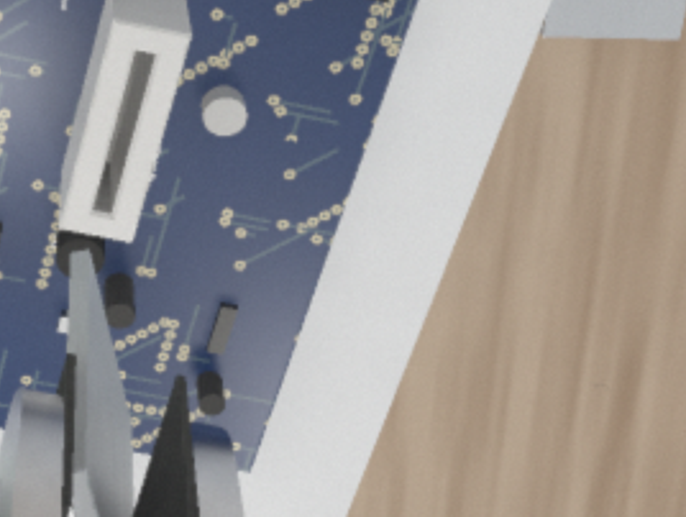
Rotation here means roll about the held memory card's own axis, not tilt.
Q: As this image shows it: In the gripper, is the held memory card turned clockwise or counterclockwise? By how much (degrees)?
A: counterclockwise, 25 degrees
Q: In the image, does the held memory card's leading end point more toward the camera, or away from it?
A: away
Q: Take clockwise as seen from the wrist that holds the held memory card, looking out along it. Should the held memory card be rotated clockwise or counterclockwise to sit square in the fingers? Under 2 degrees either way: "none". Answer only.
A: clockwise
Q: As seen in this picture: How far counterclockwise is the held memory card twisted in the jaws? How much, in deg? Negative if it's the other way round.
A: 25
